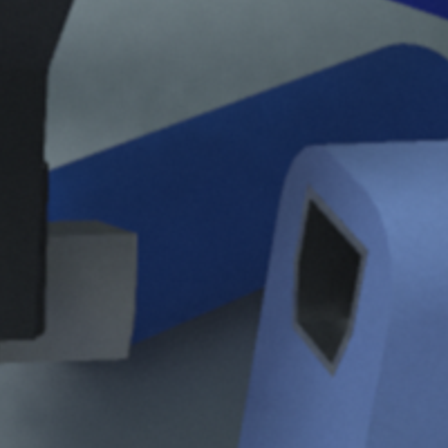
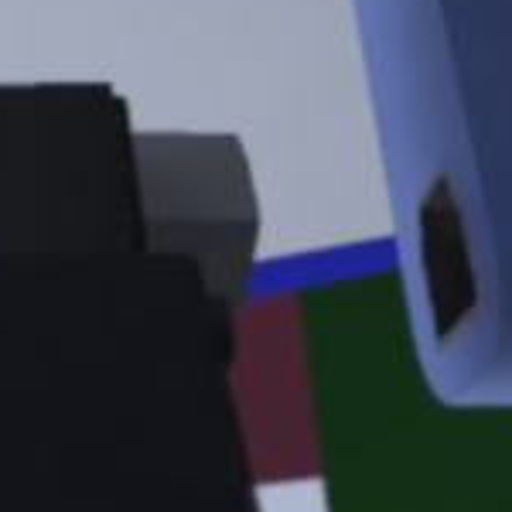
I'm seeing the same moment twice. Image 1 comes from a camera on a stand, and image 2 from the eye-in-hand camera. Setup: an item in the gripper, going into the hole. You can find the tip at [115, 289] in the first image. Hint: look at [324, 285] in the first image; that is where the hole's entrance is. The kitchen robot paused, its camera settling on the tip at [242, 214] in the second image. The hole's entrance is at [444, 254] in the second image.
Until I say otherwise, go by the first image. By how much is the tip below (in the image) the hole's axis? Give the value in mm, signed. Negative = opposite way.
-0.6
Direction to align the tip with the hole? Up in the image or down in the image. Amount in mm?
0.6 mm down
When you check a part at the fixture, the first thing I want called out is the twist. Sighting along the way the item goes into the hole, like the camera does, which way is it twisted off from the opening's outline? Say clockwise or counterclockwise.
counterclockwise
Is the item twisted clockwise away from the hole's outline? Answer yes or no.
No
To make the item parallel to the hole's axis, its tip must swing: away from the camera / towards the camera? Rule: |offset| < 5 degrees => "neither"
neither
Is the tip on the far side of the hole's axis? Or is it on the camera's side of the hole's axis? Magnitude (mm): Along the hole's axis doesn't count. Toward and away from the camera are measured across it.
5.8 mm to the far side
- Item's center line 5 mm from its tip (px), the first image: [69, 291]
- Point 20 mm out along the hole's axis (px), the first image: [140, 293]
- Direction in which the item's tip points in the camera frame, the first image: [0.99, -0.05, 0.16]
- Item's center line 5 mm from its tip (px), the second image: [191, 213]
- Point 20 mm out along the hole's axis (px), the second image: [242, 254]
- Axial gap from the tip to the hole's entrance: 20.5 mm
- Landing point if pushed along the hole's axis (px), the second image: [454, 214]
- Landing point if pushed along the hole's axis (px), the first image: [301, 280]
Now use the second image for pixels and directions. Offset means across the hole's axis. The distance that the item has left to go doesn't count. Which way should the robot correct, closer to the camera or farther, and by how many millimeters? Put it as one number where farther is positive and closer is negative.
+4.3 mm
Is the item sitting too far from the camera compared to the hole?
No
